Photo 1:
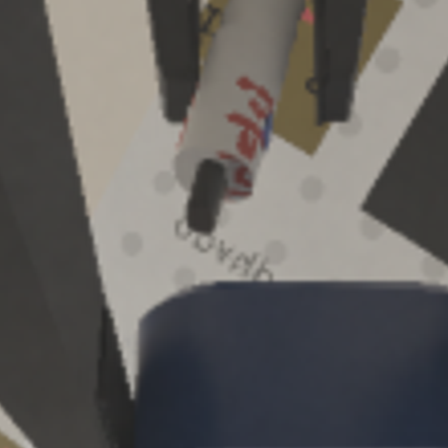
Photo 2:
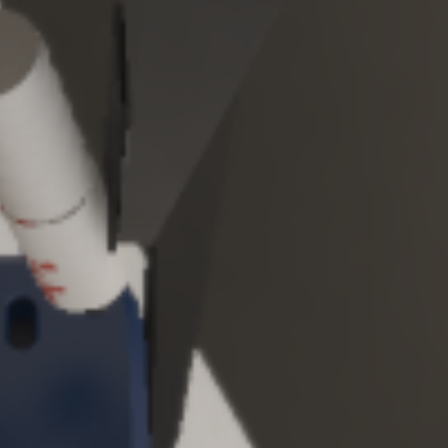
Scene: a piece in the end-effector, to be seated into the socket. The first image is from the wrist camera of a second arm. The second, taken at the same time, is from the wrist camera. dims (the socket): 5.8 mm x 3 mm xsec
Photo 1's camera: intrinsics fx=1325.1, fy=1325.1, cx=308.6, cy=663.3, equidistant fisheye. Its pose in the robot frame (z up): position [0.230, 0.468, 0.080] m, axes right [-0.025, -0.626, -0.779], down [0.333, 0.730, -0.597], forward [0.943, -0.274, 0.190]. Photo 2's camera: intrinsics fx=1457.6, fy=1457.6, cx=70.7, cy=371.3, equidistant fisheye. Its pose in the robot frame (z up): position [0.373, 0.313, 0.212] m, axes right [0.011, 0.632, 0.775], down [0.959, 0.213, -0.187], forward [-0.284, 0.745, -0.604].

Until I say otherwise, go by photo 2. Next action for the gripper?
Swing the piece's back end 13° right, pivoting on its leading end. Move the piece 7.0 mm left and 2.2 mm away from the camera. Then guide it straight in.

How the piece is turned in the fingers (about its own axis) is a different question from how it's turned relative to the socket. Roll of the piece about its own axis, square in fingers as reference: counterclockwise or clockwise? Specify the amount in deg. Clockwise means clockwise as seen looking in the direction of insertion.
1° clockwise
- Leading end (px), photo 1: (199, 219)
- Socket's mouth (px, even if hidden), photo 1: (275, 316)
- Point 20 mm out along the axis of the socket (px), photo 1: (273, 132)
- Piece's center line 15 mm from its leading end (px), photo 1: (237, 96)
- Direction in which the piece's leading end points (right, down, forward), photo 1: [-0.21, 0.95, -0.22]
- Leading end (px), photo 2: (96, 289)
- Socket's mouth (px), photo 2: (21, 321)
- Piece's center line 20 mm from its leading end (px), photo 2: (45, 179)
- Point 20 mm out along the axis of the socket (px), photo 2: (18, 222)
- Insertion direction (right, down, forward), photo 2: [-0.01, 0.40, 0.92]
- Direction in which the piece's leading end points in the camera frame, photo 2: [0.21, 0.38, 0.90]
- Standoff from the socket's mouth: 11.7 mm
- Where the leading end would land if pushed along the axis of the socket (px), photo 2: (92, 343)
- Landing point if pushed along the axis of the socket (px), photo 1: (198, 329)

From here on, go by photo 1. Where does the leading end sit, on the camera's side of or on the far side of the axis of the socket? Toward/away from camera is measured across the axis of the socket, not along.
Far side

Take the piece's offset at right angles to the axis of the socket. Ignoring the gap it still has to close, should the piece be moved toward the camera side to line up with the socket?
Yes
